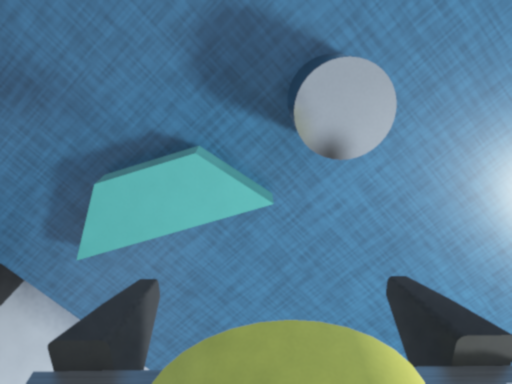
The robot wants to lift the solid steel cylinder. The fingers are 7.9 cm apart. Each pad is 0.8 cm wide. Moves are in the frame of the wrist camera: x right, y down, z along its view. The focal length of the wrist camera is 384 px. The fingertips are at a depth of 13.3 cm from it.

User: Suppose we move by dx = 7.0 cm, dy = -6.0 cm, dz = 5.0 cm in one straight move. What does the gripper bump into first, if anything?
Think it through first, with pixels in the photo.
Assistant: Path of the gripper's tip: (273, 287) to (414, 135)
Height above the table: 8.2 cm to 1.4 cm
After 8.7 cm, a finger hits the solid steel cylinder at (310, 148).
Answer: The solid steel cylinder
